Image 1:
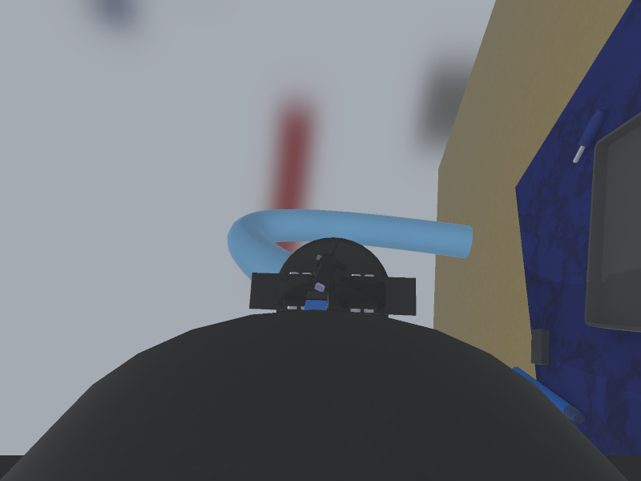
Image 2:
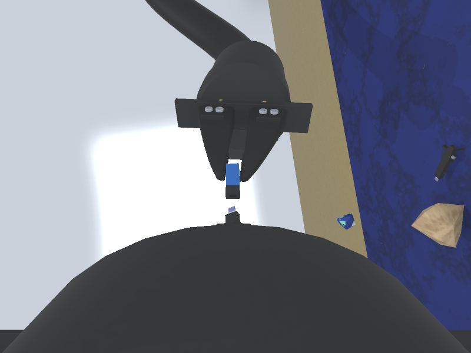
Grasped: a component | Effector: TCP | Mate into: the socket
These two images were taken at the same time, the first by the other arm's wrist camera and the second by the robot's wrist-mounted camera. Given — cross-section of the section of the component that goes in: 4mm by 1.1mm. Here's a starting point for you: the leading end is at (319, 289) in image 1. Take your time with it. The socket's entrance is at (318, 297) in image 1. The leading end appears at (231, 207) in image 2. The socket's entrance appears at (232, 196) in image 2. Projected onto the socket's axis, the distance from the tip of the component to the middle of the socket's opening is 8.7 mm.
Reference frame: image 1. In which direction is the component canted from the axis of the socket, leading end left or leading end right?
Left

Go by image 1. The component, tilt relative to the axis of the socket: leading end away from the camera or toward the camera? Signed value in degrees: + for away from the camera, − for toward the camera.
-0.5

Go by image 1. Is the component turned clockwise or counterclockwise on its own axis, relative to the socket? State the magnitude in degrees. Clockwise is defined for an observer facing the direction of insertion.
Counterclockwise, 24.6°

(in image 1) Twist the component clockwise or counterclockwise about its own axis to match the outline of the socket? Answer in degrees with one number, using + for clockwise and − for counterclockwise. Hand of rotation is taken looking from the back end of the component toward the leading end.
24.6

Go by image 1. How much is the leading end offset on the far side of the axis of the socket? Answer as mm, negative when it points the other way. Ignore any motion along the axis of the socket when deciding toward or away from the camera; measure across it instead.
1.3

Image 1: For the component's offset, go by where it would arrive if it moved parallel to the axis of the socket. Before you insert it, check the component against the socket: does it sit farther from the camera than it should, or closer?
Farther
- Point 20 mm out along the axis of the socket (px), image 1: (322, 275)
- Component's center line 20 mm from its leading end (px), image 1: (325, 270)
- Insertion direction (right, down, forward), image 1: [-0.10, 0.33, -0.94]
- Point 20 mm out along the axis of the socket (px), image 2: (232, 227)
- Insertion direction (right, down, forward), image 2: [0.00, -0.71, 0.70]
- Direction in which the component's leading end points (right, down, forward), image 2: [-0.05, -0.70, 0.71]
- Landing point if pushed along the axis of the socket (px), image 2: (231, 194)
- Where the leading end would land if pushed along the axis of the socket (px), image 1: (317, 300)
